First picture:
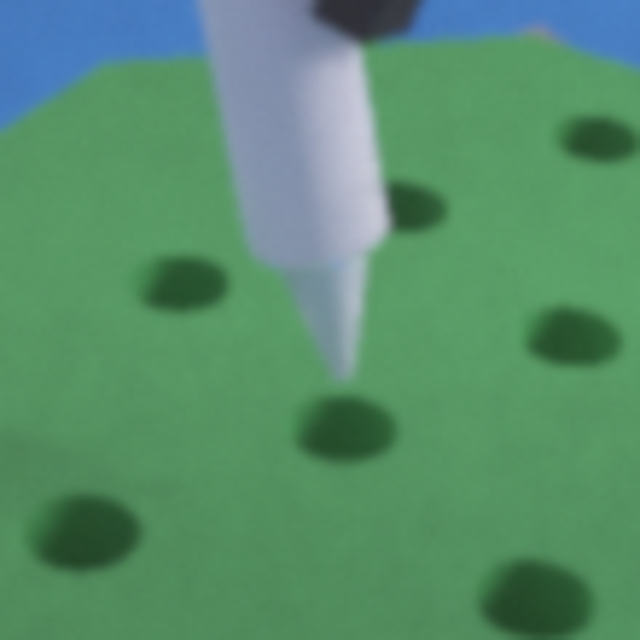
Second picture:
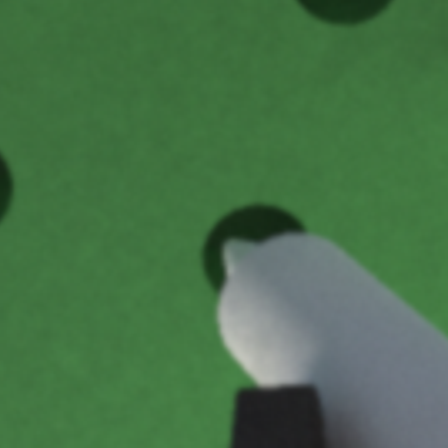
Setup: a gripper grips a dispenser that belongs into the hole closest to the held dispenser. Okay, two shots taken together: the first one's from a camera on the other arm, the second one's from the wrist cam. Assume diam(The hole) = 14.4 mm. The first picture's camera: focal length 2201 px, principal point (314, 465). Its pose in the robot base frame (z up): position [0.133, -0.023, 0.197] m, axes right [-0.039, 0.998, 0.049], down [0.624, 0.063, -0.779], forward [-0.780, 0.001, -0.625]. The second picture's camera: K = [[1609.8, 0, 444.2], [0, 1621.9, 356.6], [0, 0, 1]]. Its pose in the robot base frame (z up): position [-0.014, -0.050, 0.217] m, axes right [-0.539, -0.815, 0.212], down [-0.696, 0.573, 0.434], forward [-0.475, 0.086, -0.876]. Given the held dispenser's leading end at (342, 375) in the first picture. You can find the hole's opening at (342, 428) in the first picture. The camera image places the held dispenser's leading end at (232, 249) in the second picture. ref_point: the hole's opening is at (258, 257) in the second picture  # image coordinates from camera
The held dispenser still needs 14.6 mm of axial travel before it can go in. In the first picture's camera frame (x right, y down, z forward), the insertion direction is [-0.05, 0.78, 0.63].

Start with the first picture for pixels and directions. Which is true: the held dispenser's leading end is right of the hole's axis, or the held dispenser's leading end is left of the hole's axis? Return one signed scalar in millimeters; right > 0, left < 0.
-0.4

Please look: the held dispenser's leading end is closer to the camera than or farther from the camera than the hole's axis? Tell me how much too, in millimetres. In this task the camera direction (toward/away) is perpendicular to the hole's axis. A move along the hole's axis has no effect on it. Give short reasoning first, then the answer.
The first picture: tip at (342, 375), hole at (342, 428)
The second picture: tip at (232, 249), hole at (258, 257)
Let g be the gap along the axis, d the offset away from the first picture's camera, and s the offset to the right in the first picture
s ≈ -0.4 mm
In the first picture it looks 6.4 mm out along the axis: 0.79 g + 0.61 d = 6.4
In the second picture it looks -1.7 mm out along the axis: 0.39 g + 0.86 d + 0.32 s = -1.7
Solving: g = 14.6 mm, d = -8.5 mm
So: 8.5 mm closer

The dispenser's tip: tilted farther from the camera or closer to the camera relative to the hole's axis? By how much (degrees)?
6° closer

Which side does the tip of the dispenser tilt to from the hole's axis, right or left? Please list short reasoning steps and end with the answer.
Tip at (342, 375)
30 mm back along its center line: (302, 150)
If it were straight, that would be at (358, 161)
The difference has a component of 56.9 px left
At about 8.81 px/mm, that's 56.9 / 8.81 = 6.5 mm
Its back end leans asin(6.5 / 30) = 13° that way, so its tip points right
So: right
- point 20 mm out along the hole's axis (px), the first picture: (351, 299)
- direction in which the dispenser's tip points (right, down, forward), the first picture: [0.16, 0.84, 0.52]
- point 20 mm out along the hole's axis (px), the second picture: (276, 321)
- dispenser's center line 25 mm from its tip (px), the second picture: (310, 324)
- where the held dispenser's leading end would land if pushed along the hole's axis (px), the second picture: (221, 205)
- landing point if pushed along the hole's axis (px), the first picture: (336, 469)

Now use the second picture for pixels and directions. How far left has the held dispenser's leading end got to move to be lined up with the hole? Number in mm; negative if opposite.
-2.8

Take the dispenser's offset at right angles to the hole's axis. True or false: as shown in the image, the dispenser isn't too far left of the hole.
False

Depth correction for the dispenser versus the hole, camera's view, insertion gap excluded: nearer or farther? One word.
farther

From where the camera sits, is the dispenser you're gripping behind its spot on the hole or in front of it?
In front
